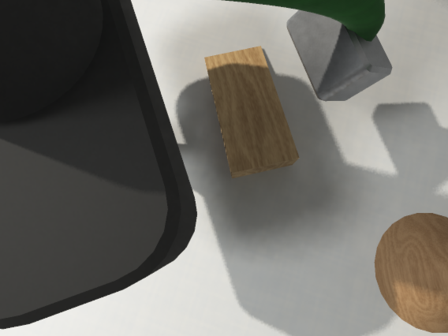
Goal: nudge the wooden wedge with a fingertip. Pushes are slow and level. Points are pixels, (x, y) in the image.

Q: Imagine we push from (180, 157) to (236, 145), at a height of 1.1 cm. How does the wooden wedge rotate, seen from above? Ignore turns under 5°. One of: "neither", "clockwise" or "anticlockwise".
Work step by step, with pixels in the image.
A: In the image, it goes mostly right.
The center of mass is at (251, 121).
The push's line passes below the center of mass.
Pushing right, below the center of mass, turns it counterclockwise.
Answer: anticlockwise
